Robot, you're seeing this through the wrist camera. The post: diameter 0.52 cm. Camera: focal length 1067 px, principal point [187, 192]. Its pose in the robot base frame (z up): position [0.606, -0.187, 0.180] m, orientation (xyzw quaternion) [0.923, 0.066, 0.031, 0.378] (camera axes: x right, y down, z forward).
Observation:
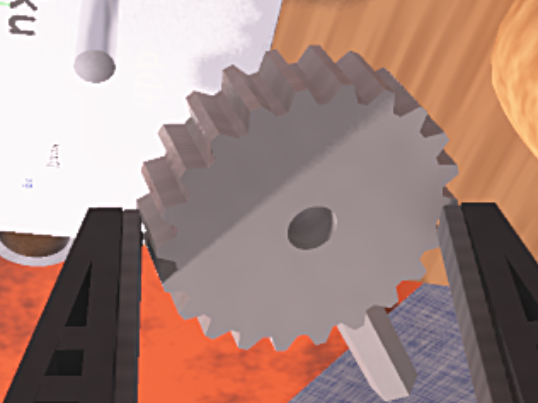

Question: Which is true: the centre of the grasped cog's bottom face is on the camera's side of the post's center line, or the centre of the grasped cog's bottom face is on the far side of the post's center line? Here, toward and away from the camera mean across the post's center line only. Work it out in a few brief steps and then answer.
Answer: Leading end at [283, 182], post at [94, 66]
Gap along the axis ≈ 6.2 mm
Pushed straight on, it lands at [279, 149]
Its miss has a component of 85.7 px away from the camera
Scale that way ≈ 6.04 px/mm
Offset = 85.7 / 6.04 = 14.2 mm
Answer: Far side

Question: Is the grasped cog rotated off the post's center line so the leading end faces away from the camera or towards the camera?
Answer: Away

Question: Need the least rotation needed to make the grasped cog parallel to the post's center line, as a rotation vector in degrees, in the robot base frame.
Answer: [13, -14, 0]

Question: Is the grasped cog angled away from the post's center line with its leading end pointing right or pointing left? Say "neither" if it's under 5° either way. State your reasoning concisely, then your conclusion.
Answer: Leading end at [283, 182]
10 mm back along its center line: [311, 226]
If it were straight, that would be at [288, 240]
The difference has a component of 21.9 px right
At about 8.33 px/mm, that's 21.9 / 8.33 = 2.6 mm
Its tail end leans asin(2.6 / 10) = 15° that way, so its leading end points left
Answer: Left

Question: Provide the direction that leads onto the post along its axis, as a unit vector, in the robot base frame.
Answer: [0.00, 0.00, -1.00]

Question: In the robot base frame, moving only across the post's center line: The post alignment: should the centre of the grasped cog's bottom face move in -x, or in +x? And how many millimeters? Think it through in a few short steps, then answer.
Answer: Move right ≈ -23.3 mm, along [0.99, 0.16, 0.00]
Move away from the camera ≈ -14.2 mm, along [0.16, -0.99, 0.00]
x: -23.3 × 0.99 + -14.2 × 0.16 = -25.3 mm
Answer: 25.3 mm -x

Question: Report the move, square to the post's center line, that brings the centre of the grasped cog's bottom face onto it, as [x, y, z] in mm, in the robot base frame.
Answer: [-25.2, 10.4, 0.0]

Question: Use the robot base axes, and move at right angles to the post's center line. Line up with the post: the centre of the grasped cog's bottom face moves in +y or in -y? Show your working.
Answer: Move right ≈ -23.3 mm, along [0.99, 0.16, 0.00]
Move away from the camera ≈ -14.2 mm, along [0.16, -0.99, 0.00]
y: -23.3 × 0.16 + -14.2 × -0.99 = 10.3 mm
Answer: +y

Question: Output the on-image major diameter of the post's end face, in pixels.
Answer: 42

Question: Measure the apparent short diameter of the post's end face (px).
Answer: 33

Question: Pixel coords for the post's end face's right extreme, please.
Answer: [115, 66]

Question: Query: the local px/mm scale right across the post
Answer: 8.2

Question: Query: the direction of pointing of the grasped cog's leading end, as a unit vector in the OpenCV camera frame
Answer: [-0.27, -0.54, 0.80]

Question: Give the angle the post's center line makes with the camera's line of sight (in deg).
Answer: 38
